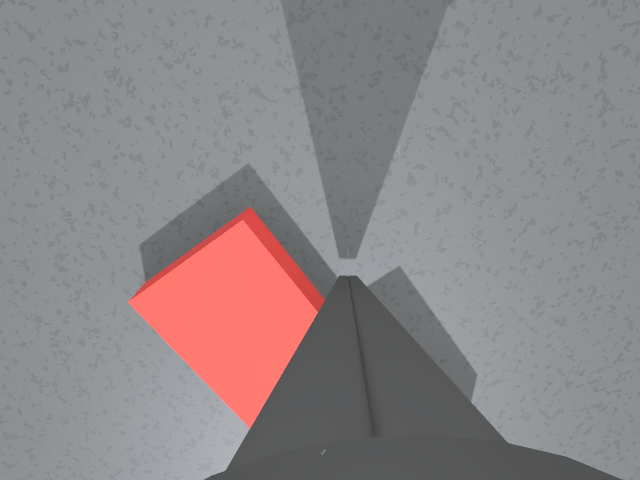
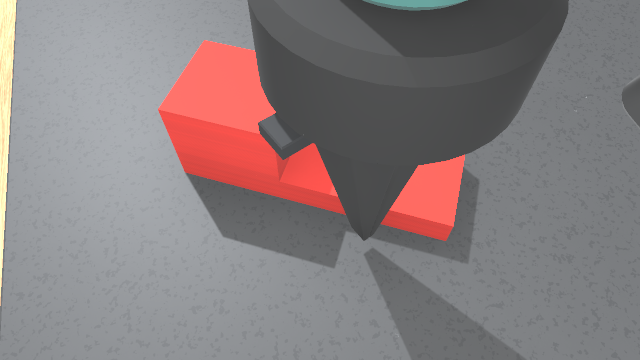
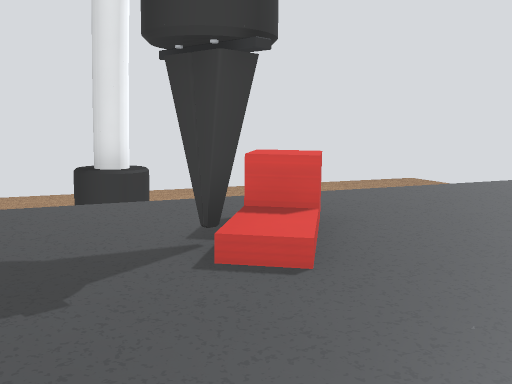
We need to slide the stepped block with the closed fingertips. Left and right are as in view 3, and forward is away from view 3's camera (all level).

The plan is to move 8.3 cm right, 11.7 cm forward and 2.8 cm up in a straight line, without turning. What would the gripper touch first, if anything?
The stepped block
